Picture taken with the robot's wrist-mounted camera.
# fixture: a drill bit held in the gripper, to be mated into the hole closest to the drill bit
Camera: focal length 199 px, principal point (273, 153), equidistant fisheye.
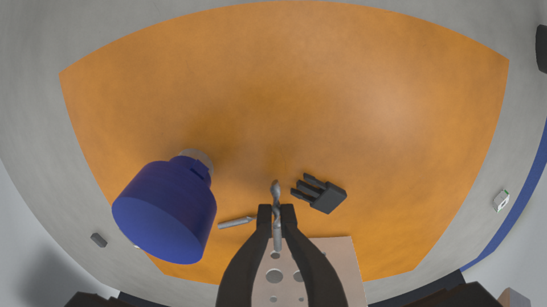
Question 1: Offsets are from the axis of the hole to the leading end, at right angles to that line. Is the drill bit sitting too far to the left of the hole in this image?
No
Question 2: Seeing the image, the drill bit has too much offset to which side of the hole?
The right
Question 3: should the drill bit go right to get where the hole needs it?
no
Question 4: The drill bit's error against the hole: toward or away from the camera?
Toward
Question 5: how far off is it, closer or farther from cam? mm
closer, 3.5 mm
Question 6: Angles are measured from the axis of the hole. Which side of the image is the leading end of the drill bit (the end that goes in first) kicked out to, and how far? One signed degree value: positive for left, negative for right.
-2°
